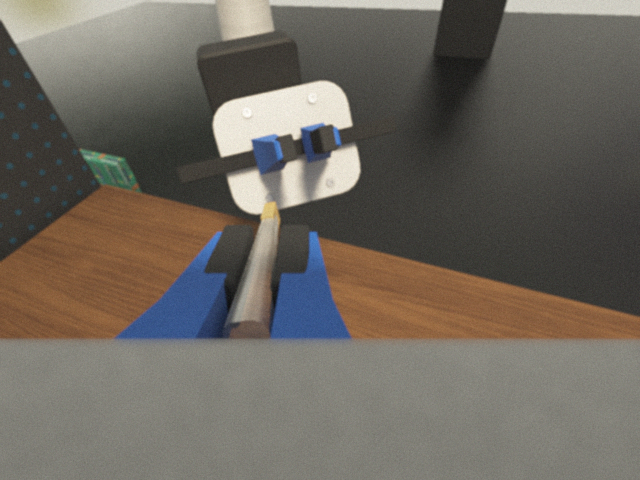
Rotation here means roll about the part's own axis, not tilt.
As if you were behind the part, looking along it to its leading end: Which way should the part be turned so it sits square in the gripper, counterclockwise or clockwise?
clockwise
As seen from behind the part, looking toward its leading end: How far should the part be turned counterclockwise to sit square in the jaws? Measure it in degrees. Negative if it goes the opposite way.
-9.4
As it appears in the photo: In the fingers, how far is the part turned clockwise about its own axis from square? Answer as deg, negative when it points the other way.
-9.4
